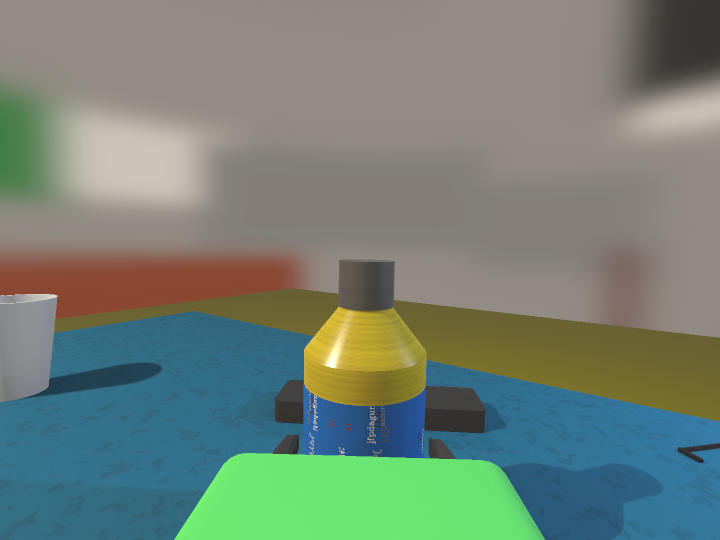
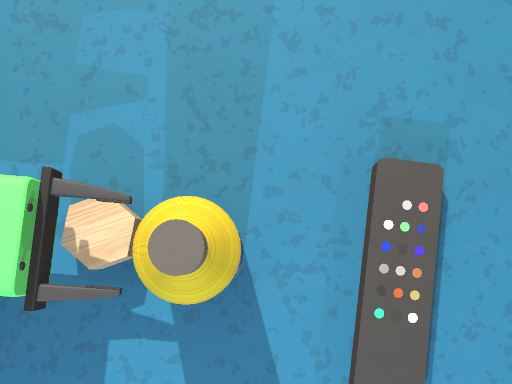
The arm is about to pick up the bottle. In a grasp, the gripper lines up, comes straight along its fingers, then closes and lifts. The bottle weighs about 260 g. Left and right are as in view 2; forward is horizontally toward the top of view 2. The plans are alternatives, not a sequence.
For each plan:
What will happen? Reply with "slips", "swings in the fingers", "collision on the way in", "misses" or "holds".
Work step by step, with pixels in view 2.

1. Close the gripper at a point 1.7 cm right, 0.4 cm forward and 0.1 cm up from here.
Open fingertips: (149, 280) and (158, 196)
Their height above the table: 8.1 cm
Way in: clear.
The fingers overlap it by 0.7 cm from their tips.
They meet a corner or a slope.
That's too steep for friction to hold.
Answer: slips

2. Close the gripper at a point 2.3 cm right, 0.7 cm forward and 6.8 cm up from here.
Open fingertips: (136, 278) and (147, 175)
Their height above the table: 14.8 cm
Way in: clear.
Between the pads: nothing. They close 0.5 cm short of it.
Answer: misses
